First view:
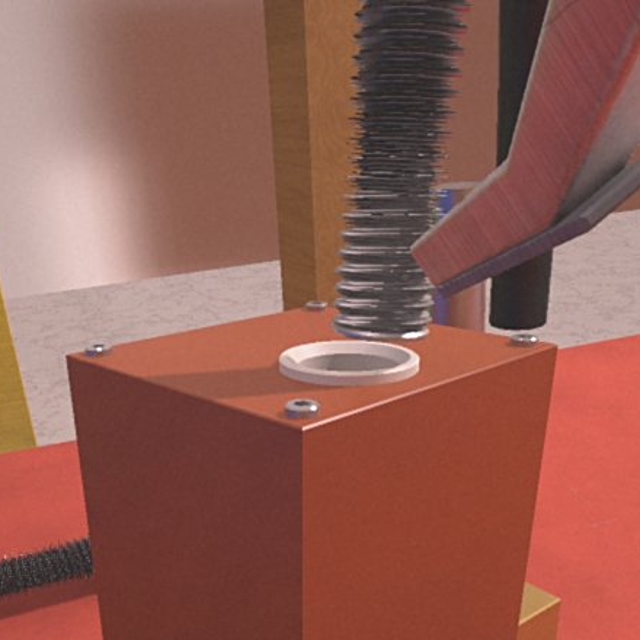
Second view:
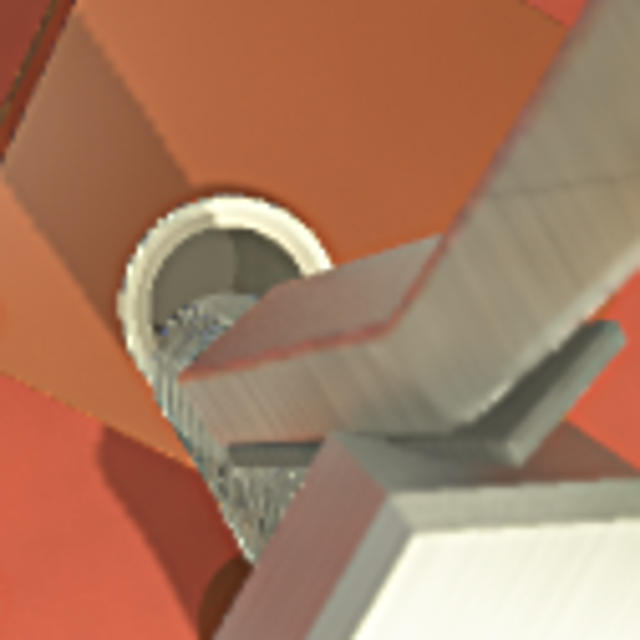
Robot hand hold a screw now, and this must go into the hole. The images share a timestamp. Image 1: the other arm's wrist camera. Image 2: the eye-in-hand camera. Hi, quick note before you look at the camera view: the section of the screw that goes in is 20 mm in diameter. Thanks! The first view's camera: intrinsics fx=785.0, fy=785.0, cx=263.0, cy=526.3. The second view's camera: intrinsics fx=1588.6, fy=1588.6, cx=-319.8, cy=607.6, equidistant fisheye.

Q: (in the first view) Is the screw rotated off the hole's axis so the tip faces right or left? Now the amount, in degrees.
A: 3° left

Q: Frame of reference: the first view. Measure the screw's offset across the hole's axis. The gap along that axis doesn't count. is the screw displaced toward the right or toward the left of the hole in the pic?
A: toward the right

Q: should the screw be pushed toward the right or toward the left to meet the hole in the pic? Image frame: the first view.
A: toward the left

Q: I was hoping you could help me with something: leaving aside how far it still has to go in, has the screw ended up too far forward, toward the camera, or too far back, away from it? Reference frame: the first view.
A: forward

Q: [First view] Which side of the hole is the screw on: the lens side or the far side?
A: the lens side
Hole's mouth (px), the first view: (348,355)
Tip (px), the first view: (379,333)
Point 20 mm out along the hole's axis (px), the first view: (351,254)
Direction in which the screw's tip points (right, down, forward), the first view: [-0.04, 0.91, 0.42]
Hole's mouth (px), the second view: (232,309)
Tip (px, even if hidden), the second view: (225,368)
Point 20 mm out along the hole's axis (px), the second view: (260,331)
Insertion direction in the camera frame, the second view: [0.18, -0.31, 0.94]
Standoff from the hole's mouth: 5.4 mm
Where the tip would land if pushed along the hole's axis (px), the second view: (219,361)
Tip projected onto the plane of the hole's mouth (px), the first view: (378,359)
